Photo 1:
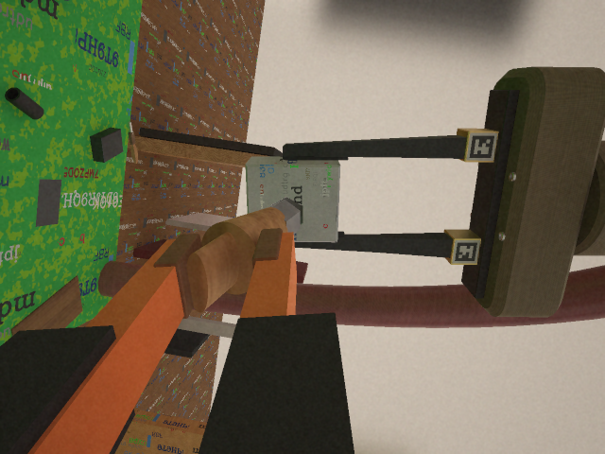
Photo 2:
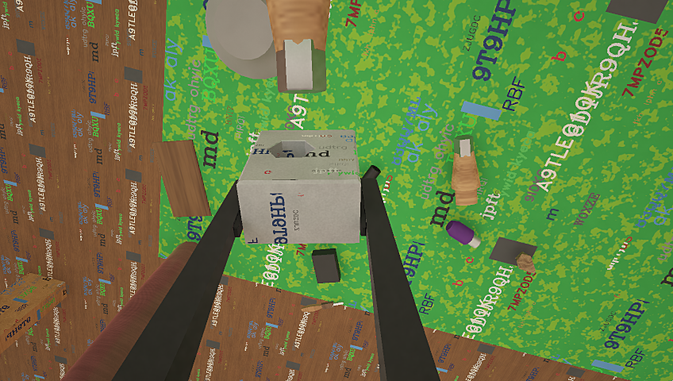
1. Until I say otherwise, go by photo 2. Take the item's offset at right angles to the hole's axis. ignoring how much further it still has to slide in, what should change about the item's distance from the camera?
make it farther

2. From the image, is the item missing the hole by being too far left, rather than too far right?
No

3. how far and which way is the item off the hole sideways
6 mm right

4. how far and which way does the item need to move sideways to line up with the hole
6 mm left

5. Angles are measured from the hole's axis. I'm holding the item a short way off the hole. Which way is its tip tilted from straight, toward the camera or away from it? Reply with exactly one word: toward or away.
toward
